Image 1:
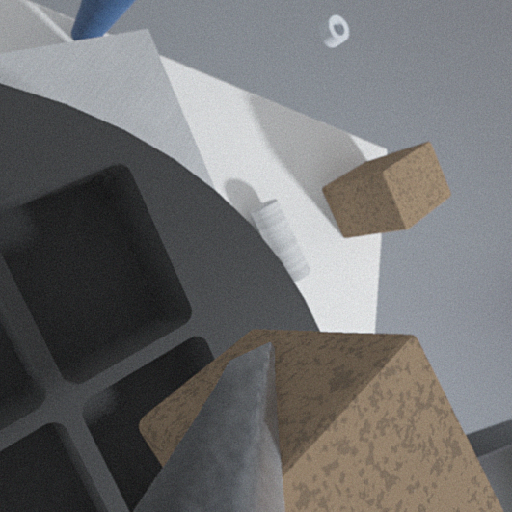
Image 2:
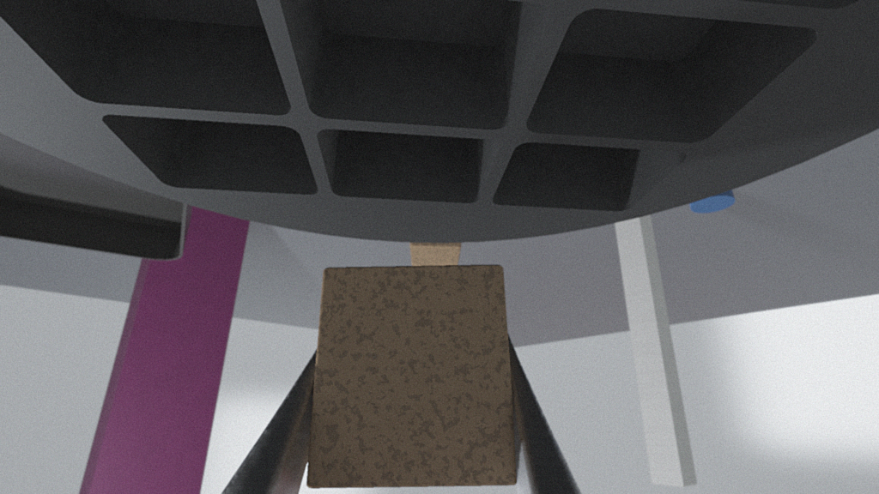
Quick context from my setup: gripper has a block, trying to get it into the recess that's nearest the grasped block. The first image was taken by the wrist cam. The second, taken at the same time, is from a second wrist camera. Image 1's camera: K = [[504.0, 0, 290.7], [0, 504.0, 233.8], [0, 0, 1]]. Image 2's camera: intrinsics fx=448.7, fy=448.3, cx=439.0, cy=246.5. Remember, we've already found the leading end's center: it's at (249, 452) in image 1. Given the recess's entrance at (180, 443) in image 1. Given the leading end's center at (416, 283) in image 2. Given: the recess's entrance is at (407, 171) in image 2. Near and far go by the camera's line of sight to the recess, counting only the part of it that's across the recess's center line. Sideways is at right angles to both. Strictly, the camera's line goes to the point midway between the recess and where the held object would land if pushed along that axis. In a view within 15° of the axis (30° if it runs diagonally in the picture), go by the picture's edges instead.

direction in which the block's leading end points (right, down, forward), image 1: [-0.58, 0.14, 0.81]
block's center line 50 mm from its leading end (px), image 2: (416, 442)
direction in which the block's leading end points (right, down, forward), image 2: [-0.02, -0.94, 0.35]
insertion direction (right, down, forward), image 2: [0.01, -0.93, 0.36]
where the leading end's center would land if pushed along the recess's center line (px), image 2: (419, 178)
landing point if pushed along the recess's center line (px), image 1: (187, 422)
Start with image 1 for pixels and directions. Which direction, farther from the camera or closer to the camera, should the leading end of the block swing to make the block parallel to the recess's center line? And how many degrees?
closer, 1°
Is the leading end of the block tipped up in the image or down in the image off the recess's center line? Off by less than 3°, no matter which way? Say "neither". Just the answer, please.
neither
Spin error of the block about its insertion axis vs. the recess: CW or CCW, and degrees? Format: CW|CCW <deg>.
CCW 6
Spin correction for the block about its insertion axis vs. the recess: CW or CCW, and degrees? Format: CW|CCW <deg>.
CW 6
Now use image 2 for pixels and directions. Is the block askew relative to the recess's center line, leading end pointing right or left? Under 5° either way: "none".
none
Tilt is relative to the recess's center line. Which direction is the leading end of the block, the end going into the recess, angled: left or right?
left
